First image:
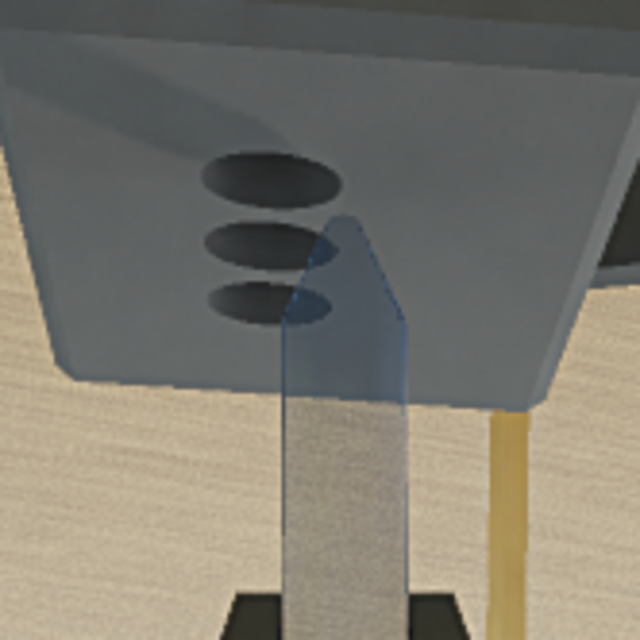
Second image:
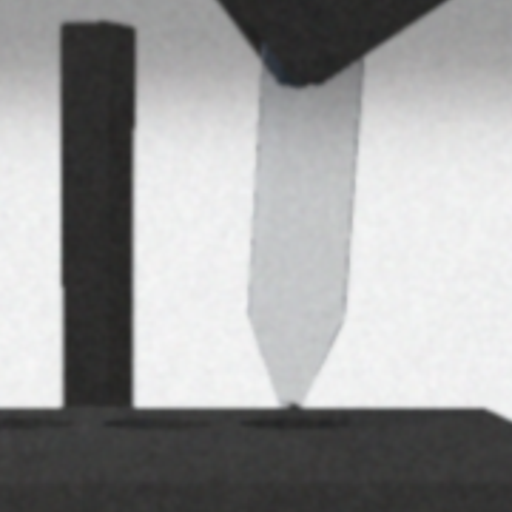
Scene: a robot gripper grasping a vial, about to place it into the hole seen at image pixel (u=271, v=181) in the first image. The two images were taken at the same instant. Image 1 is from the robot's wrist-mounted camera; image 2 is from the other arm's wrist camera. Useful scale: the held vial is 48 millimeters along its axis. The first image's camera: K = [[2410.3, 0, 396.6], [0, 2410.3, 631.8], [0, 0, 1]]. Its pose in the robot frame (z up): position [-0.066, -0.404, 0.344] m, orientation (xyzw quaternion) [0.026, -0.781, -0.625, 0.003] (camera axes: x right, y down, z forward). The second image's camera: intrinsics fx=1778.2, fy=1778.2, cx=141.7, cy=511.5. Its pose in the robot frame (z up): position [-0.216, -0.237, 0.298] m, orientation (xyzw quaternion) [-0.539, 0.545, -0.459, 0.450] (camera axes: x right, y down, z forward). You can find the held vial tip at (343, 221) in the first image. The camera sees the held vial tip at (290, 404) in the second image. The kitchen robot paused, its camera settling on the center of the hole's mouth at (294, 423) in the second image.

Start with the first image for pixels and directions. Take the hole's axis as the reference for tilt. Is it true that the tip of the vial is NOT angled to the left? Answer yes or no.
no

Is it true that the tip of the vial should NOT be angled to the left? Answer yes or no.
yes

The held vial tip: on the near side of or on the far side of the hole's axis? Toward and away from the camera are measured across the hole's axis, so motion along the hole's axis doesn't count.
far side

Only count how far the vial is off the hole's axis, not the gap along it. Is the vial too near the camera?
No

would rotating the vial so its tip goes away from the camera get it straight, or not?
no

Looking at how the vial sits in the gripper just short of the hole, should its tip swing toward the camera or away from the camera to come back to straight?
Its tip should swing 3° toward the camera.
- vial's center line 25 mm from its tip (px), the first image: (344, 576)
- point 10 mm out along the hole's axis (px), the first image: (261, 322)
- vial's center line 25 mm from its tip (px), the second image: (310, 100)
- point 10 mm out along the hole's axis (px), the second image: (295, 308)
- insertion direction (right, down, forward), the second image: [0.00, 0.99, 0.15]
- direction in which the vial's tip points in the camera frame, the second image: [-0.05, 0.98, 0.21]
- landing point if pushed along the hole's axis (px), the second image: (289, 429)
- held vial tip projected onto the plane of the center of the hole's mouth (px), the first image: (345, 191)

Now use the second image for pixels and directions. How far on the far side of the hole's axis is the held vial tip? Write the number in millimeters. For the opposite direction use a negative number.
-5

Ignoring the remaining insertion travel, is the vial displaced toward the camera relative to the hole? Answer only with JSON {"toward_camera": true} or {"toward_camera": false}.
{"toward_camera": true}
